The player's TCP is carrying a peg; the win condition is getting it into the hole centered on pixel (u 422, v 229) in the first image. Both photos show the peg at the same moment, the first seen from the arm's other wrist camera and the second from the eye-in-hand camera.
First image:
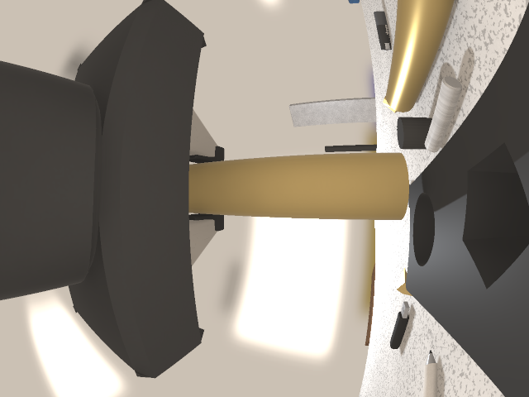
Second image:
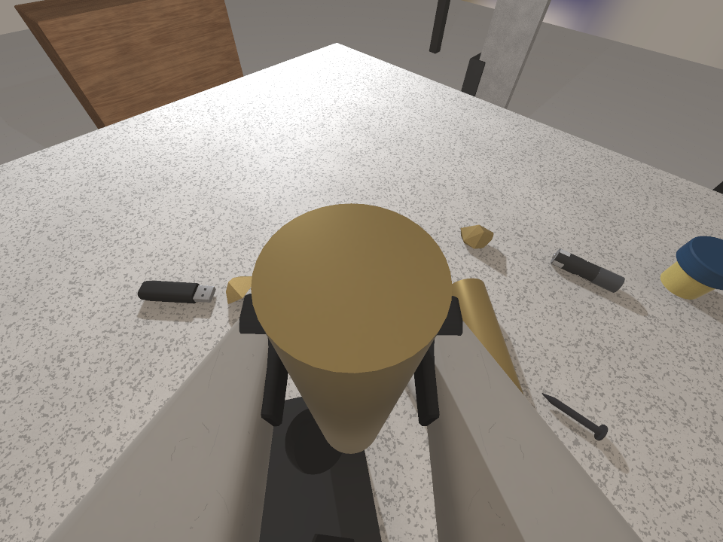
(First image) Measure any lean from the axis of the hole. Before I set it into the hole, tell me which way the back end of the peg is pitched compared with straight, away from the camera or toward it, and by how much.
Toward the camera by 2°
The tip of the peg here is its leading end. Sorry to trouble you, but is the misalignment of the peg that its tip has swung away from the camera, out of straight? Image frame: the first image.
Yes
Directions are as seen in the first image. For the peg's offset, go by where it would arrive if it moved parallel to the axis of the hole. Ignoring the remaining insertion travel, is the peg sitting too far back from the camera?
Yes.
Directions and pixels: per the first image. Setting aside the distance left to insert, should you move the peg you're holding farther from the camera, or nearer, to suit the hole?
Nearer
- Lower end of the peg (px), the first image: (400, 186)
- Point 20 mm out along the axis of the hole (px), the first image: (376, 229)
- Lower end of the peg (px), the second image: (350, 419)
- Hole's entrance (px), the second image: (315, 438)
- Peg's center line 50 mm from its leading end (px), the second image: (351, 396)
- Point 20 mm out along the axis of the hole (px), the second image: (311, 432)
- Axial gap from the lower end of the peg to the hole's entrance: 0.0087 m
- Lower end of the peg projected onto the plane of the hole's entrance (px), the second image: (350, 423)
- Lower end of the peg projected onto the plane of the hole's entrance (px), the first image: (418, 186)
